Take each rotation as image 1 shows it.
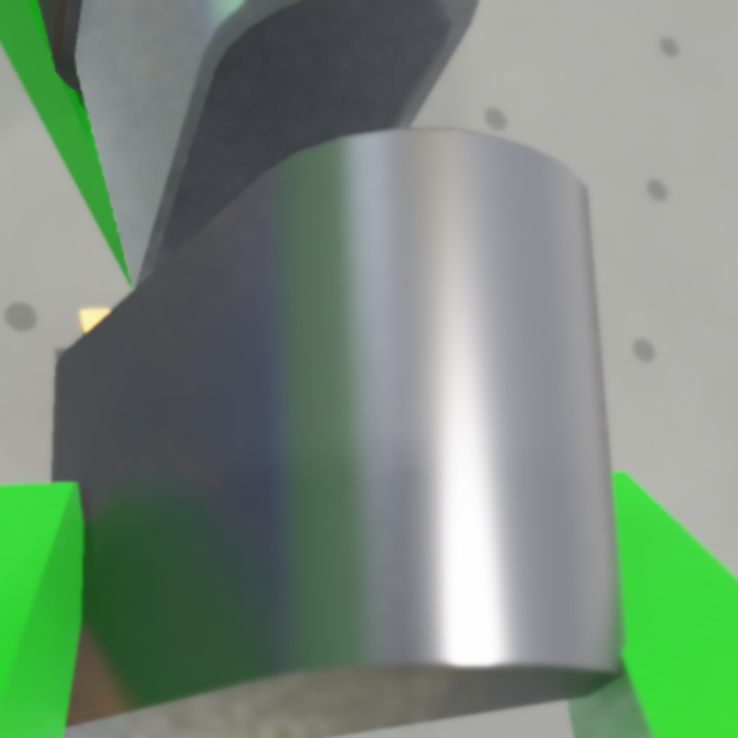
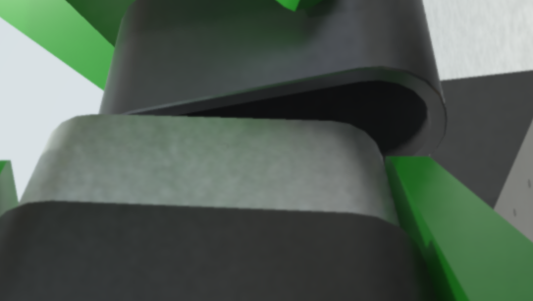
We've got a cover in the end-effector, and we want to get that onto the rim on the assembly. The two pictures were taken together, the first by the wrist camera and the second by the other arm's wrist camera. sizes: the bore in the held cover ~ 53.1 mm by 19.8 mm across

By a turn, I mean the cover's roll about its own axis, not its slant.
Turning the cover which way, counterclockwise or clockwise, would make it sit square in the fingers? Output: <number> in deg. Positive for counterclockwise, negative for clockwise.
32
